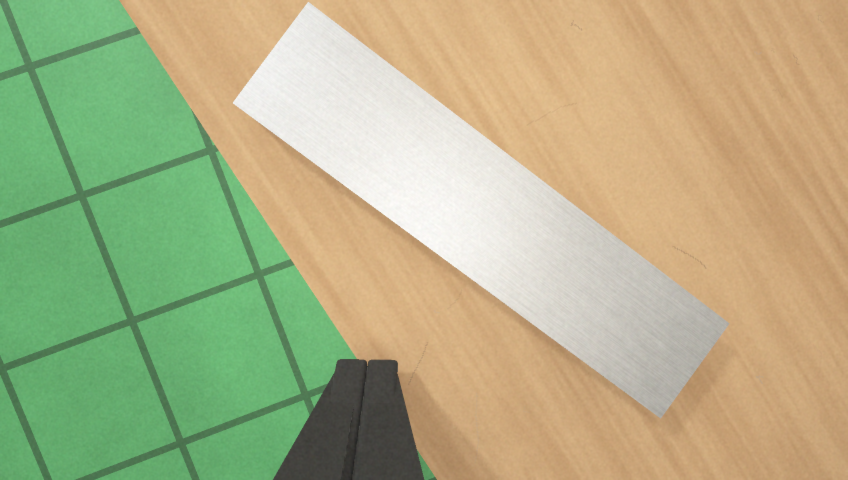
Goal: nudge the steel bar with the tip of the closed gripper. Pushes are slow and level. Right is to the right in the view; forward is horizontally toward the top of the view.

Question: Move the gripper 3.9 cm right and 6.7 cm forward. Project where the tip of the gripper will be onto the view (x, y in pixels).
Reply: [505, 137]

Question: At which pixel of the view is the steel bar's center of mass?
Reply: [485, 218]

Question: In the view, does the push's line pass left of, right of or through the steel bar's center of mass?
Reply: Left of it

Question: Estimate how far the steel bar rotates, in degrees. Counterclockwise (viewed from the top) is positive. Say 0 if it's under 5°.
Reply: -23
